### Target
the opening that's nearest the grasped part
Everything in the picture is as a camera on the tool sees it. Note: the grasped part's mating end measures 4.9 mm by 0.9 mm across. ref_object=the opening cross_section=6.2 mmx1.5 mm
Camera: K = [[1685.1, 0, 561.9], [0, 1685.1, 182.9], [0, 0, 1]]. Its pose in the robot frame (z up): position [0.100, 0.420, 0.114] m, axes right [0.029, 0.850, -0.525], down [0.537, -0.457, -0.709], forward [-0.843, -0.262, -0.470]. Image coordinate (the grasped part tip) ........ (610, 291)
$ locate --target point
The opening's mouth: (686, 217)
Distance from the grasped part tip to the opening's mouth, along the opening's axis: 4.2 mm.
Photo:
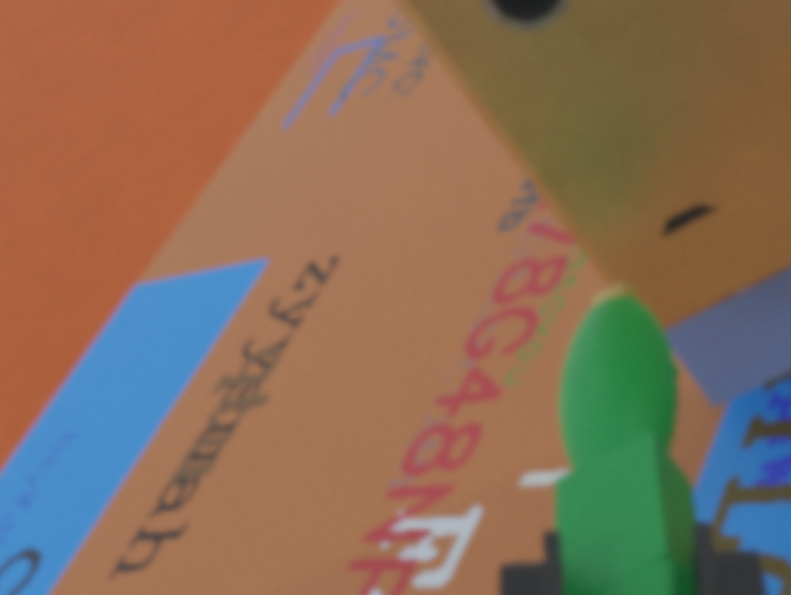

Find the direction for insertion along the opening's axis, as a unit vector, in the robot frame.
[-1.00, 0.00, 0.00]

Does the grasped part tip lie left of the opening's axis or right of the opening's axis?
Left

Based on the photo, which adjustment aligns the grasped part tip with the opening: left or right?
Right

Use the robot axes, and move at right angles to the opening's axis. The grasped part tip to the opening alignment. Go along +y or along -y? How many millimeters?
+y, 8.8 mm

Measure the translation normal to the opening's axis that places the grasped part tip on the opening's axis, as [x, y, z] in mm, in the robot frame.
[0.0, 8.8, 0.7]

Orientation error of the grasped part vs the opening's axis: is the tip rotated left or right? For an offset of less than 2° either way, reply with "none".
none

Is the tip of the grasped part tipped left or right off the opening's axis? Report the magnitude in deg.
Right, 1°

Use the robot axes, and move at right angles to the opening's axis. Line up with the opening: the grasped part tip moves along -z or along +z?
+z

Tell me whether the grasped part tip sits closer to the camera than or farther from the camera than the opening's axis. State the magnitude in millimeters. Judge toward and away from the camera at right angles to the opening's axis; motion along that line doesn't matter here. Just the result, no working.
Farther, 4.3 mm

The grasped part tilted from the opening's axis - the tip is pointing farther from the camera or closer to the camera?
Farther

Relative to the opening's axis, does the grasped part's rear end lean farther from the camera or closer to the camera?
Closer
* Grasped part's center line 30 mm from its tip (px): (625, 500)
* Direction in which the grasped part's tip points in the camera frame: [-0.01, -0.48, 0.88]
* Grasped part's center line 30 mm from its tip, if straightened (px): (631, 521)
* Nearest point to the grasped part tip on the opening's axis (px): (690, 243)
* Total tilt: 4°
